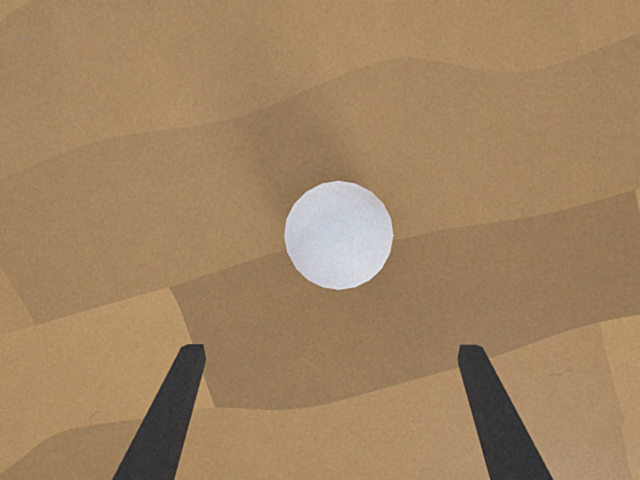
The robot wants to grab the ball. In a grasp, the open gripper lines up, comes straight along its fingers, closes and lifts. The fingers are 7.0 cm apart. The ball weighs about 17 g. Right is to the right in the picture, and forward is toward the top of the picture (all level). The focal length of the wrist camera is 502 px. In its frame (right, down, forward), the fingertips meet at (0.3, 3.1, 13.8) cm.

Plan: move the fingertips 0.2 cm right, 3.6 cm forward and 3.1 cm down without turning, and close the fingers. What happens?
It slips out as the fingers close.
